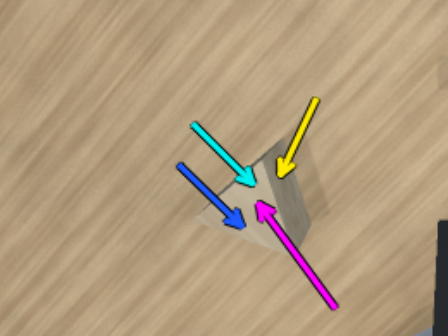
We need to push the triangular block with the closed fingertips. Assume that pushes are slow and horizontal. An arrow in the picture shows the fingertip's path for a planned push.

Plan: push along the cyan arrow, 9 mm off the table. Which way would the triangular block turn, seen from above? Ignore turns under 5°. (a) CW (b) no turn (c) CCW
b
